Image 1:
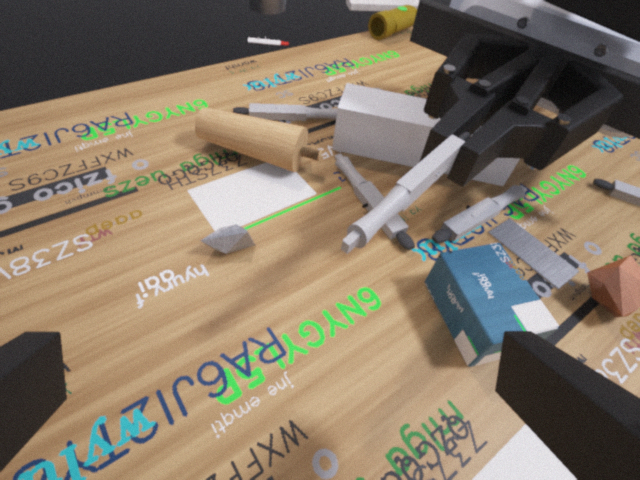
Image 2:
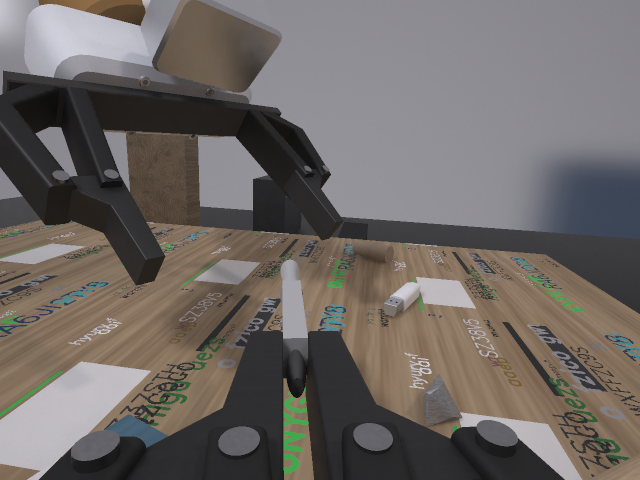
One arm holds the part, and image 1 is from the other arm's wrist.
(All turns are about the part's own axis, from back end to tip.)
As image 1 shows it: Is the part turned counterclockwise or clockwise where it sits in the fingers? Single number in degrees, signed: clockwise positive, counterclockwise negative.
+1
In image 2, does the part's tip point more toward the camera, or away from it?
away
